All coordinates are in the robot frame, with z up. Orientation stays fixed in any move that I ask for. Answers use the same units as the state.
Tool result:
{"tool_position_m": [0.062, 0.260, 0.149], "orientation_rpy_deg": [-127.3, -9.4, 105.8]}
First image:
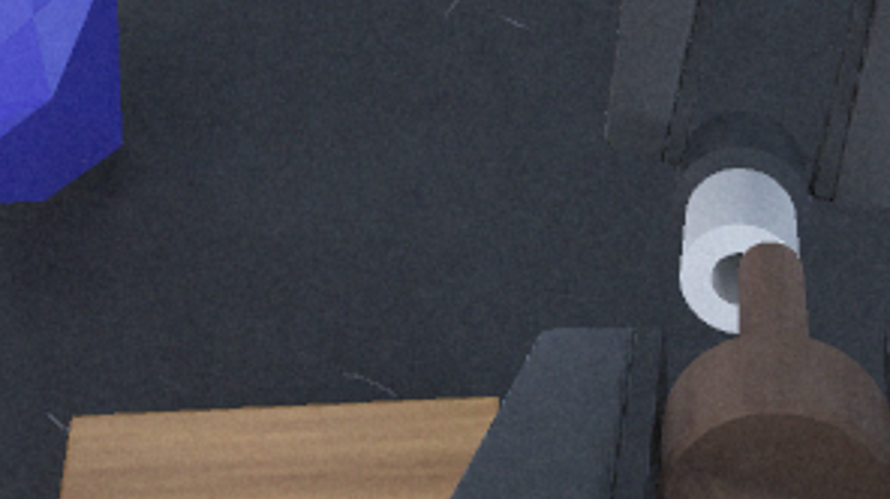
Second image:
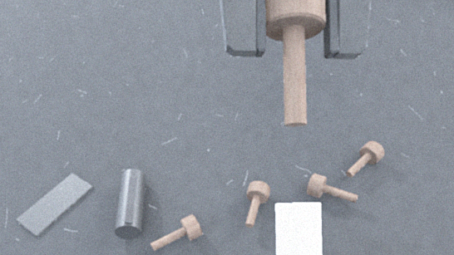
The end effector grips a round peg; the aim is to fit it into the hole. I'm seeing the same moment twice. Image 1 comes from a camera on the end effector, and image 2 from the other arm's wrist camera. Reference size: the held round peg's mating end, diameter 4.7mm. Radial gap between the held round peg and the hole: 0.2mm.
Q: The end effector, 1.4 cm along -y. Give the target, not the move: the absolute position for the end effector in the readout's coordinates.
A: [0.062, 0.246, 0.149]
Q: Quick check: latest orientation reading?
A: [-127.3, -9.4, 105.8]
